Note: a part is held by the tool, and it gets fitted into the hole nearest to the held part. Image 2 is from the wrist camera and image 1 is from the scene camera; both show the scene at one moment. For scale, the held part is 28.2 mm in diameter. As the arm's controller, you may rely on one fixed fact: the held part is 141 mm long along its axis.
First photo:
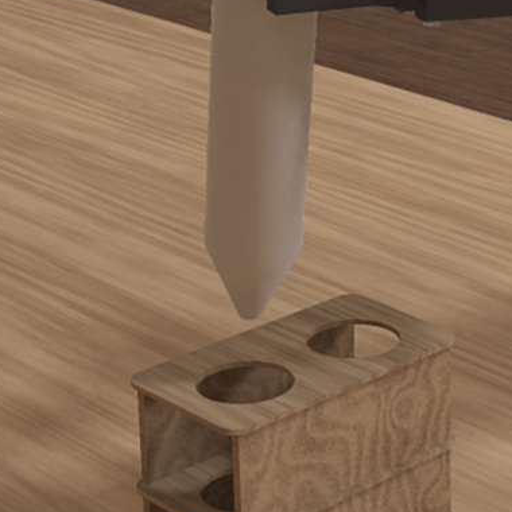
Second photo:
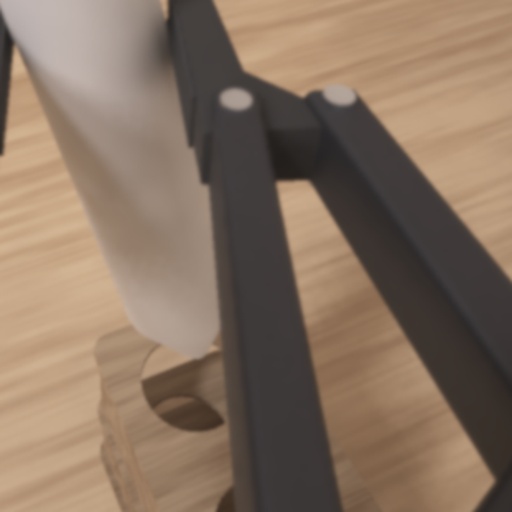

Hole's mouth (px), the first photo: [245, 382]
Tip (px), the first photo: [250, 313]
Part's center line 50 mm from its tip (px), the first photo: [257, 167]
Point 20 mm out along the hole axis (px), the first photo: [242, 319]
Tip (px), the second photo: [196, 346]
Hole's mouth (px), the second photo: [191, 380]
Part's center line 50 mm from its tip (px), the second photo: [157, 230]
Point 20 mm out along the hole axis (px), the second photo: [194, 341]
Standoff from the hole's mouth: 21.5 mm
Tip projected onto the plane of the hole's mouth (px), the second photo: [192, 388]
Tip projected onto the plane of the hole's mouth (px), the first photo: [252, 380]

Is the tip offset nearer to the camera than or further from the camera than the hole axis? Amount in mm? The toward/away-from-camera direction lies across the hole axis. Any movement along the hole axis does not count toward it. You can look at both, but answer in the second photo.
Nearer, 2.2 mm

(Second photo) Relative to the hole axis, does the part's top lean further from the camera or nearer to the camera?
Nearer

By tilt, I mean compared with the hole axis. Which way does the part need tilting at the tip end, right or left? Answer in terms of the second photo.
Left

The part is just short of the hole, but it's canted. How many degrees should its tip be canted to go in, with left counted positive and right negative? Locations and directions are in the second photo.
+13°

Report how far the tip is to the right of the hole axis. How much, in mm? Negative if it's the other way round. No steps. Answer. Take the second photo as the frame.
0.6

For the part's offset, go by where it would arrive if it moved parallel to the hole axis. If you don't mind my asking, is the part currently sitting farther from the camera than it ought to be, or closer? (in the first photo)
farther

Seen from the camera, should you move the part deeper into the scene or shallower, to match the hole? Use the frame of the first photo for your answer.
Shallower
